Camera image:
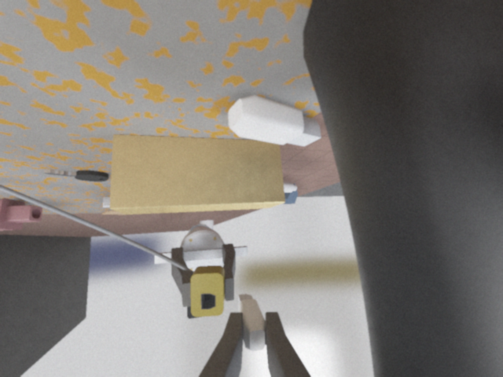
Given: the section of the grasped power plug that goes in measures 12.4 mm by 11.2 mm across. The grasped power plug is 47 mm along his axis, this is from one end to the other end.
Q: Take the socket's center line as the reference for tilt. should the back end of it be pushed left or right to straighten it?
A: left
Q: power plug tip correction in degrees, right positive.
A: 6
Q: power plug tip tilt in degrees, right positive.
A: -6
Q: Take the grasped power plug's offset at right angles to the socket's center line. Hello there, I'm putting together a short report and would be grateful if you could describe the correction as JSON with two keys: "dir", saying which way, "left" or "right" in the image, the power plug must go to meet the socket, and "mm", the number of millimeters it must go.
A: {"dir": "left", "mm": 31}
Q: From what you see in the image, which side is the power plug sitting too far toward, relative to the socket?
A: The right
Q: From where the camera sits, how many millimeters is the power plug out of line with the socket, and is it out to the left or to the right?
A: 31 mm, to the right
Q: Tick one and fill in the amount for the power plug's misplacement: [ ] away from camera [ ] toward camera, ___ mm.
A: Toward camera, 11 mm
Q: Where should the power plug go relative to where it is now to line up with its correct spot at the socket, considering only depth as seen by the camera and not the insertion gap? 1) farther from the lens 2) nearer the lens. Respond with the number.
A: 1
